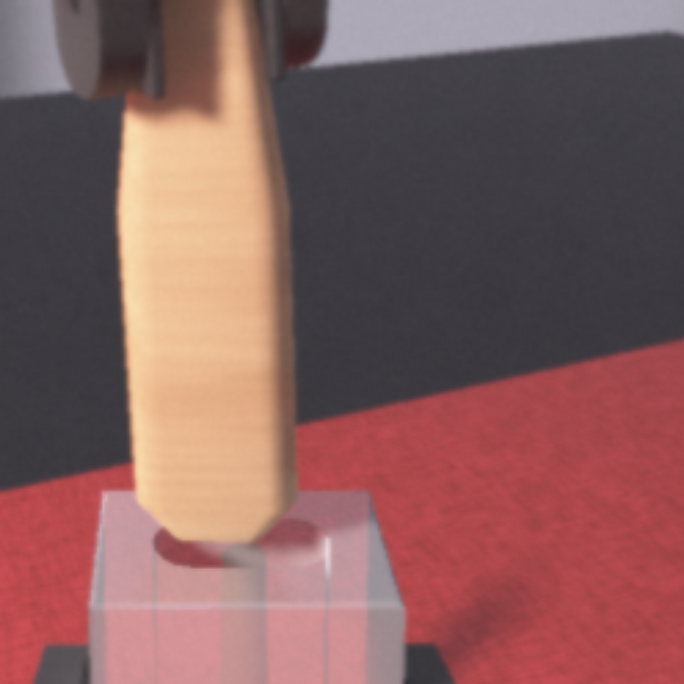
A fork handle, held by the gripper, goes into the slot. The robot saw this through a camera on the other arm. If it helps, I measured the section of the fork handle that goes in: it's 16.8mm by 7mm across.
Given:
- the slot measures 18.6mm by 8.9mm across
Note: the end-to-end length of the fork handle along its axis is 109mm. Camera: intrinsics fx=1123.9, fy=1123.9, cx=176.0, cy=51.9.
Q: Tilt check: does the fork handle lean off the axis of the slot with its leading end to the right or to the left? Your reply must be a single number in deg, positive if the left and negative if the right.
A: -2

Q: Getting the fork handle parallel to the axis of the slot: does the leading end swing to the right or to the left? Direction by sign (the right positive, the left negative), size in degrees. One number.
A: -2

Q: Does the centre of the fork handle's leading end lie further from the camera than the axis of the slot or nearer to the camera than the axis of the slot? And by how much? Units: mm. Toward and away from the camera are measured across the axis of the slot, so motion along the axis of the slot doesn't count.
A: 0 mm

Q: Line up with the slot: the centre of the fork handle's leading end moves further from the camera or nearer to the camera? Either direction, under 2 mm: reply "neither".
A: neither

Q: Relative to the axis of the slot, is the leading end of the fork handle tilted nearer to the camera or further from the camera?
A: Further

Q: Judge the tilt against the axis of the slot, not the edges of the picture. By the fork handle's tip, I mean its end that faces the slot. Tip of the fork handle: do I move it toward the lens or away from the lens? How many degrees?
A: Toward the lens, 2°

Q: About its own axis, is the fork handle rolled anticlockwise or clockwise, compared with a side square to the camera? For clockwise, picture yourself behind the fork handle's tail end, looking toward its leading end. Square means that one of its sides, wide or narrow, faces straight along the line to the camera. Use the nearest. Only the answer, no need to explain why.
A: Clockwise

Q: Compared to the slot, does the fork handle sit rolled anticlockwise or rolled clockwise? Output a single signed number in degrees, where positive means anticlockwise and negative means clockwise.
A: -6

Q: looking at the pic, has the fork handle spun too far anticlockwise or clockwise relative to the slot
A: clockwise
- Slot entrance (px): (241, 541)
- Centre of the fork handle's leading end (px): (218, 528)
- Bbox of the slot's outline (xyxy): [154, 518, 329, 567]
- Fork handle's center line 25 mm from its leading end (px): (208, 305)
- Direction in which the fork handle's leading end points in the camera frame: [0.05, 0.98, 0.20]
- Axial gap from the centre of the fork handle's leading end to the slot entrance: 2 mm
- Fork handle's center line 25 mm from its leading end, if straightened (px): (218, 301)
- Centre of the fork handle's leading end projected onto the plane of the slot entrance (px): (218, 543)
